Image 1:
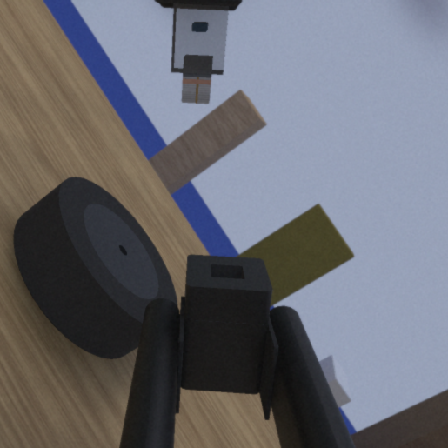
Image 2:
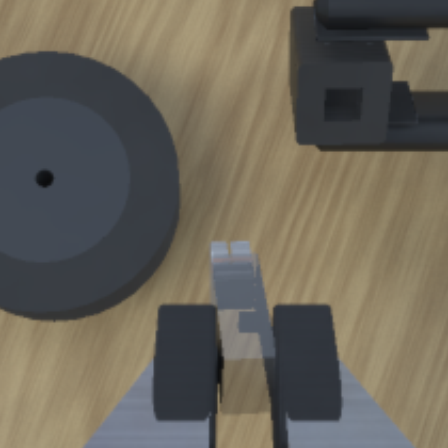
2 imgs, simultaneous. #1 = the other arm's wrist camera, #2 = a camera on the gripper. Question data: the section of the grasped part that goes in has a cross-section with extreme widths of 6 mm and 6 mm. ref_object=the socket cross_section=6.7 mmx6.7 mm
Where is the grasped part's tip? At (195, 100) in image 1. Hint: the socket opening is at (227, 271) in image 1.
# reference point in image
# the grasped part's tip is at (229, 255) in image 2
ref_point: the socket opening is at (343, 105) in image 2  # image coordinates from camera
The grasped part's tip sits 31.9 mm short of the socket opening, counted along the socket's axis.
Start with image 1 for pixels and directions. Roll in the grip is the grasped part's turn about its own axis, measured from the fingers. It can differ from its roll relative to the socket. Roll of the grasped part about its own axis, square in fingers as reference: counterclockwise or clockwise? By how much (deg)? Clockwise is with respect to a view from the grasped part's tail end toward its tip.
2 deg clockwise

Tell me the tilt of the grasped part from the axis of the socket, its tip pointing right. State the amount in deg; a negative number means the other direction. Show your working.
Tip at (195, 100)
10 mm back along its center line: (198, 53)
If it were straight, that would be at (198, 52)
The difference has a component of 0.1 px right
At about 4.65 px/mm, that's 0.1 / 4.65 = 0.0 mm
Its tail end leans asin(0.0 / 10) = 0° that way
Answer: 0

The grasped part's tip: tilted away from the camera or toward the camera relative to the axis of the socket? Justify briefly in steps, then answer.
If it were straight, the grasped part would be seen about 84° from end-on
It's seen about 79° from end-on
Its tail end leans 84 - 79 = 5° toward the camera, so its tip points away from the camera
Answer: Away

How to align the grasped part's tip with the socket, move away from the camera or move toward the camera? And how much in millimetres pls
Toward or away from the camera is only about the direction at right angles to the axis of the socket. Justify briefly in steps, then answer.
Image 1: tip at (195, 100), socket at (227, 271)
Image 2: tip at (229, 255), socket at (343, 105)
Let g be the gap along the axis, d the offset away from image 1's camera, and s the offset to the right in image 1
s ≈ -9.5 mm
In image 1 it looks 37.2 mm out along the axis: 0.92 g + 0.4 d + 0.02 s = 37.2
In image 2 it looks -22.4 mm across the axis (right is positive): -0.96 d + 0.28 s = -22.4
Solving: g = 31.7 mm, d = 20.6 mm
Answer: 20.6 mm toward
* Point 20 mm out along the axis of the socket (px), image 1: (236, 177)
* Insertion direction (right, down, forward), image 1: [-0.03, 0.93, 0.37]
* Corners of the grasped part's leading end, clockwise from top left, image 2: (210, 241), (248, 240), (247, 269), (209, 271)
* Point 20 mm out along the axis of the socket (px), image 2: (355, 166)
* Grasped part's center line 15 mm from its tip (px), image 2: (238, 320)
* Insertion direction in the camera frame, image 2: [0.00, -0.64, 0.77]
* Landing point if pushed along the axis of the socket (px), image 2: (228, 147)
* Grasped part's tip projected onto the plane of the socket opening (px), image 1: (187, 235)
